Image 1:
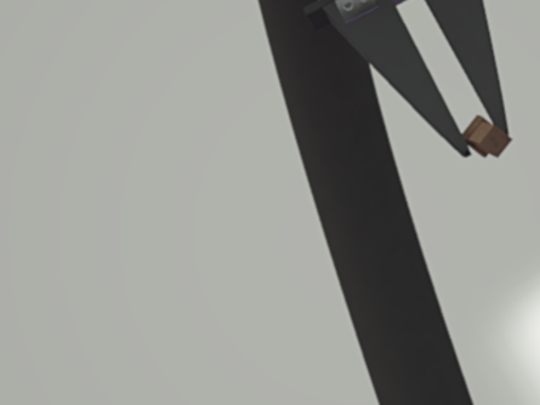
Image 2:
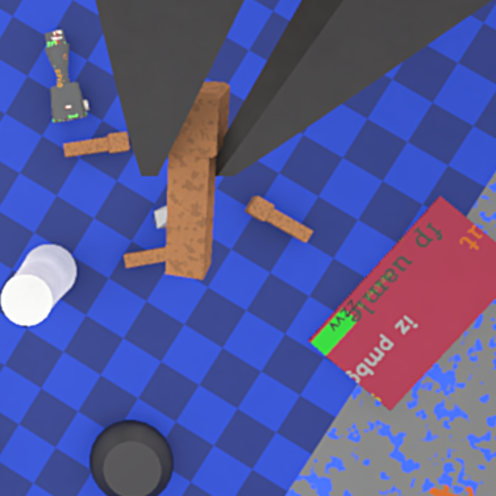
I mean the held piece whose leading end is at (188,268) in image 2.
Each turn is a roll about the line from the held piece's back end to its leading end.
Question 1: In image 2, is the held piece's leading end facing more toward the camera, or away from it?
away
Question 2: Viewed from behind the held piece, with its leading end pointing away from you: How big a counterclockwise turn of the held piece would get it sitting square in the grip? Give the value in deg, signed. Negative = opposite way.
+25.6
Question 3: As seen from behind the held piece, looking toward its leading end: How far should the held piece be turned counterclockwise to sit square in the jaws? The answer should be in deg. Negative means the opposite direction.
+25.6
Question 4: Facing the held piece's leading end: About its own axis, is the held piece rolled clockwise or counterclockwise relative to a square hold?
counterclockwise
